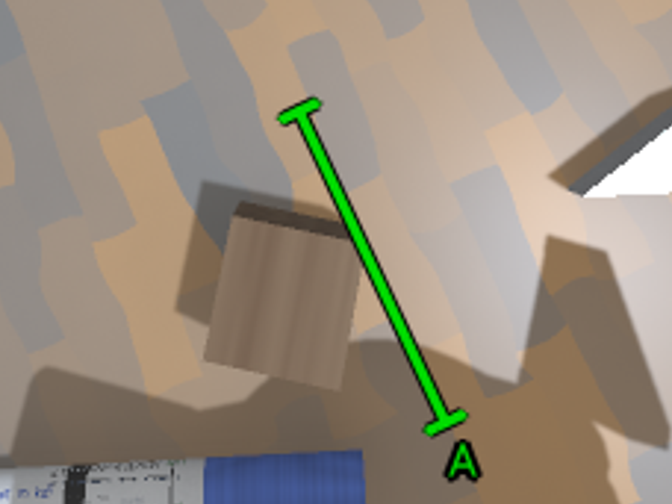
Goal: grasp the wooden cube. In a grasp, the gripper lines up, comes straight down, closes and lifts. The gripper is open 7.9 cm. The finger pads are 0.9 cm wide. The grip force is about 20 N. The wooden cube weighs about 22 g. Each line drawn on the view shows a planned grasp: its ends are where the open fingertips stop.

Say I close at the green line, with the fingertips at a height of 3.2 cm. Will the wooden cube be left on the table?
Yes
